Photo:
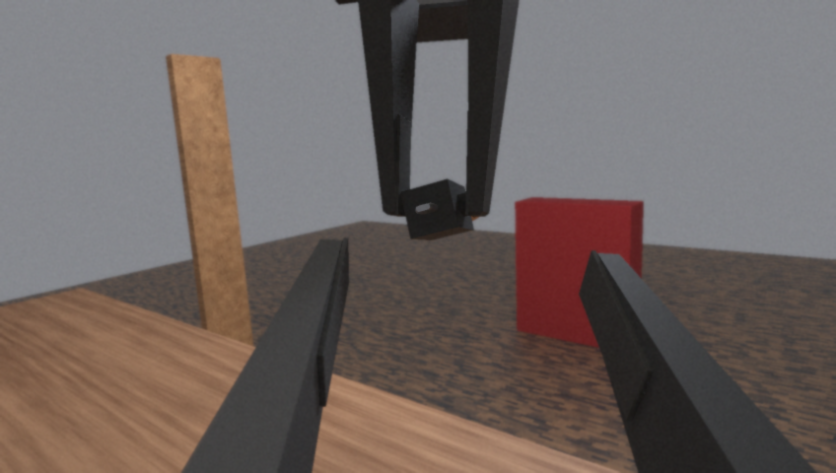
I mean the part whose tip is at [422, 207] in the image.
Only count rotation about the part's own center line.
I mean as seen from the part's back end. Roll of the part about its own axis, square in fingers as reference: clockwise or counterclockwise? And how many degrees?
14 deg clockwise

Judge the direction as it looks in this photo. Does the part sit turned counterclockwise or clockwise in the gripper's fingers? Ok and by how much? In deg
14 deg counterclockwise
